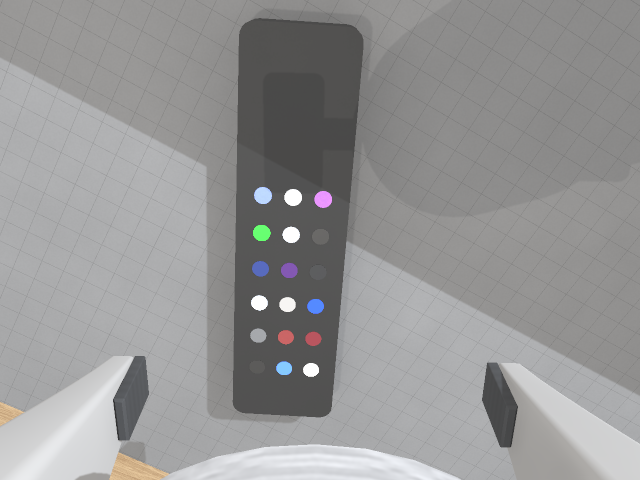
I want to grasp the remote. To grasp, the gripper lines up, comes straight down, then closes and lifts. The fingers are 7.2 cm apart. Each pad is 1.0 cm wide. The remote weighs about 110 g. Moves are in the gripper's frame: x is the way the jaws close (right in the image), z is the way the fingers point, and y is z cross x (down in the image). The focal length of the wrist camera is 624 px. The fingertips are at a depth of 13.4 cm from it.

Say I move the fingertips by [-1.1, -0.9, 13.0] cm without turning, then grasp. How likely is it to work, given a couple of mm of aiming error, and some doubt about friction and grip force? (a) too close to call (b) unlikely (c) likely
c
